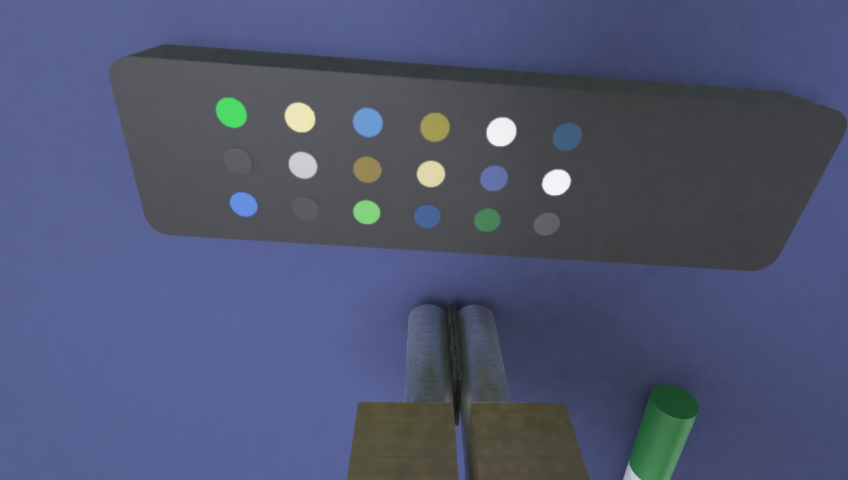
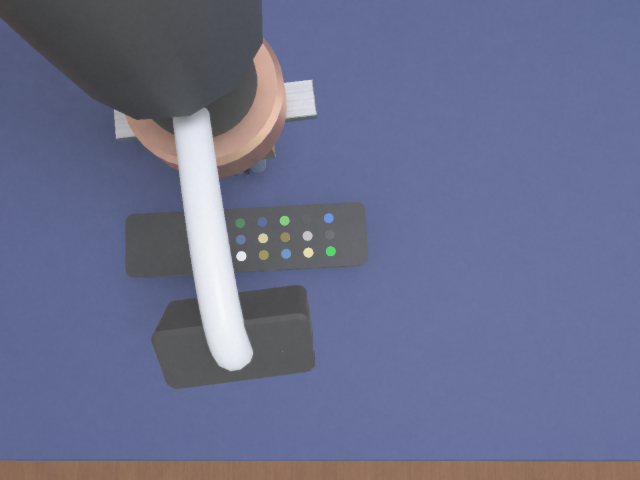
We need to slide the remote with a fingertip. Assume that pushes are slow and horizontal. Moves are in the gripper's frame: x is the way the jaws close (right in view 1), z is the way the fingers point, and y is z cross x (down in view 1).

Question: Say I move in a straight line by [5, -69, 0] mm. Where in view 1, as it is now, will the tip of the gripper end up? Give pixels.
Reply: [476, 132]

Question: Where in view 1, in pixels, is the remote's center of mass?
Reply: [474, 163]

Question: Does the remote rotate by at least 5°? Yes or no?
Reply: No
